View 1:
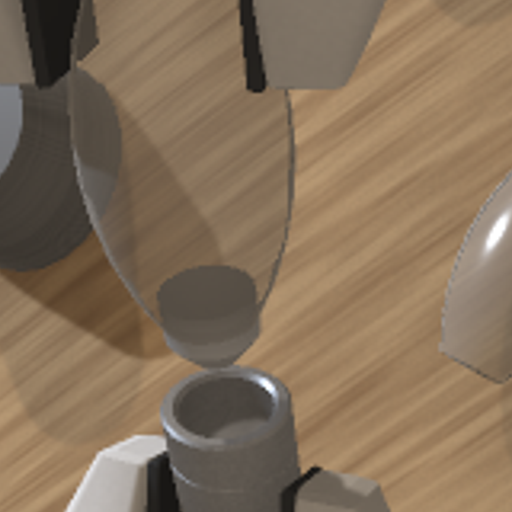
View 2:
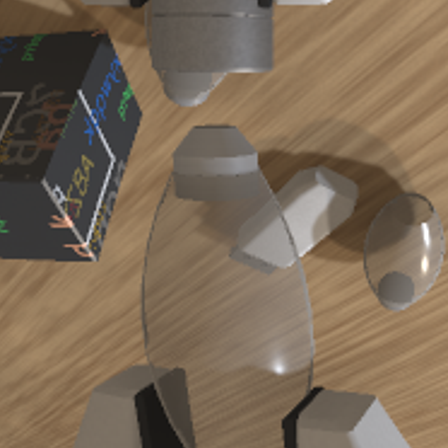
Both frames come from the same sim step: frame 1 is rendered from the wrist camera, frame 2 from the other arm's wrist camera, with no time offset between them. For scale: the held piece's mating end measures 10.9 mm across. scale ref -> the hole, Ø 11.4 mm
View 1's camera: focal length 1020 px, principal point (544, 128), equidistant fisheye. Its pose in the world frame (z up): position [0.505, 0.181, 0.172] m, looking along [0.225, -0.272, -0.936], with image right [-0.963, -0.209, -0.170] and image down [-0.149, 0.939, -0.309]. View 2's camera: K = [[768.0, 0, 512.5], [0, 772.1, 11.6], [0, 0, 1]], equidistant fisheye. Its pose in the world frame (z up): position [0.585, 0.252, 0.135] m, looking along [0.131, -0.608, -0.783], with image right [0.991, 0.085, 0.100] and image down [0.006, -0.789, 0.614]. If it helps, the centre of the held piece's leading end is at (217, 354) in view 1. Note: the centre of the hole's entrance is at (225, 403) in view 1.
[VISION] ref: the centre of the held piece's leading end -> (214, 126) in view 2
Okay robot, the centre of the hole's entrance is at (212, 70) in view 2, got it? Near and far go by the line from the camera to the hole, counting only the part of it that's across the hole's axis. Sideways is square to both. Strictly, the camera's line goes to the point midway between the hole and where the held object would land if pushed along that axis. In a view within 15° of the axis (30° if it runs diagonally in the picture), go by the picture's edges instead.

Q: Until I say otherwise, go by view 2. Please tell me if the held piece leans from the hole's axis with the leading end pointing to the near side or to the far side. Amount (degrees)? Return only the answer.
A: 1.2° to the far side

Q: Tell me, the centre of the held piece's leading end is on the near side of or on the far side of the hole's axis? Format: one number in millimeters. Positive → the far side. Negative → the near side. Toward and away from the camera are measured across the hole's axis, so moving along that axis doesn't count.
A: 0.0

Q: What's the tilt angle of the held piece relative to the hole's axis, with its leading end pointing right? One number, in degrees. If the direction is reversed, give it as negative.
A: -0.9
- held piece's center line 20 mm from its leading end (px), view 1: (191, 196)
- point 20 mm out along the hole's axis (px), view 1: (204, 254)
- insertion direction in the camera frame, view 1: [-0.05, 0.91, 0.40]
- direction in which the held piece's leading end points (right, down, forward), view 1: [-0.02, 0.91, 0.41]
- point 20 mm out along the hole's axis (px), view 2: (216, 229)
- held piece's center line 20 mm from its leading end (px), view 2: (223, 282)
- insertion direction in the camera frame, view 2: [0.00, -1.00, 0.05]
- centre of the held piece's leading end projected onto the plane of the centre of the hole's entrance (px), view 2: (213, 70)
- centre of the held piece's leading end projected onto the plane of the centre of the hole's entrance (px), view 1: (224, 402)
